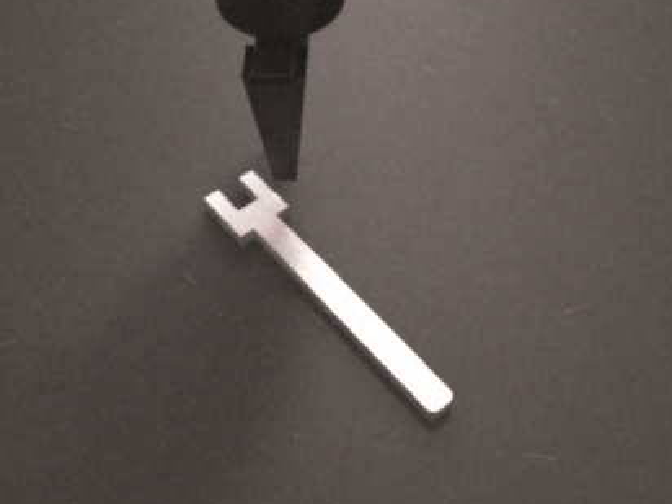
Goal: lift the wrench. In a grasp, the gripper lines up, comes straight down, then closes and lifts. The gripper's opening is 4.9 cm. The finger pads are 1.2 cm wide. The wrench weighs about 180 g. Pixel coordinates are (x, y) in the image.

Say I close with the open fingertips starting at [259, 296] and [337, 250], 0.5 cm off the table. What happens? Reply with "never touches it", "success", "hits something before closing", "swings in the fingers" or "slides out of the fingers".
success
